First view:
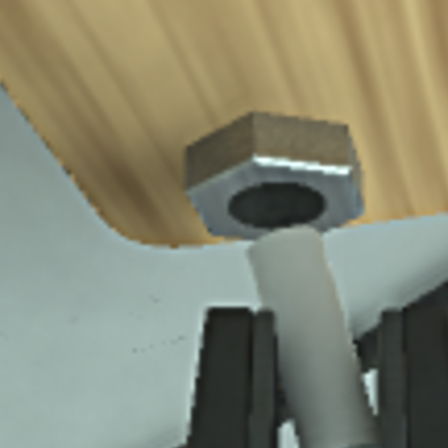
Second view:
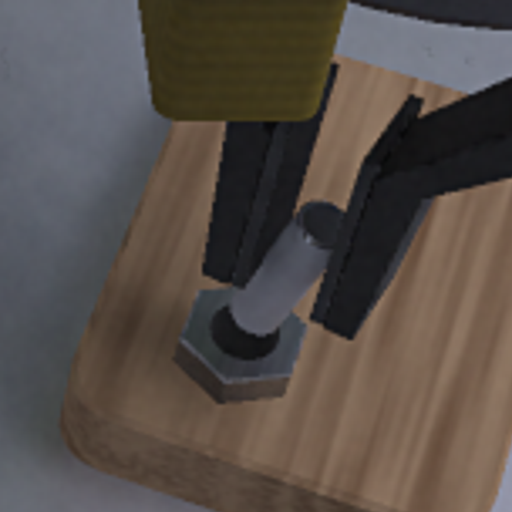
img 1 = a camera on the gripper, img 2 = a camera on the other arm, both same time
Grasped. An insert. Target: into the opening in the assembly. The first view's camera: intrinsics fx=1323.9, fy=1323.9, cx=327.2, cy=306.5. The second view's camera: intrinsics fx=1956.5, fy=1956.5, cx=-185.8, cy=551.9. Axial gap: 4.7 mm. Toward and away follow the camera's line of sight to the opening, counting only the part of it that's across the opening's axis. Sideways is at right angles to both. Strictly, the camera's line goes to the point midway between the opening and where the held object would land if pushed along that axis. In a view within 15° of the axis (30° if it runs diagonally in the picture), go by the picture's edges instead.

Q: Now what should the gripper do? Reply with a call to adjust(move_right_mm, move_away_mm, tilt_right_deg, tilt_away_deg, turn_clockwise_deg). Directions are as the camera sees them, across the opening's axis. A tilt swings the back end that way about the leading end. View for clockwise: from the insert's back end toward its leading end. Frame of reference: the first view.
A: adjust(-0.5, 0.5, -12, 0, 0)
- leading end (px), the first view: (283, 246)
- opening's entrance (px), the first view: (277, 206)
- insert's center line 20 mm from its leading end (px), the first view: (337, 433)
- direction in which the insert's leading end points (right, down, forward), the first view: [-0.26, -0.89, 0.38]
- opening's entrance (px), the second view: (244, 331)
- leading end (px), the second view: (256, 310)
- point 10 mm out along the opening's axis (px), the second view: (259, 288)
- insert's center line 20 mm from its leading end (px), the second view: (315, 236)
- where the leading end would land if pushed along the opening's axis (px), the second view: (249, 330)
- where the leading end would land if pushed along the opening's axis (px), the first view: (282, 204)
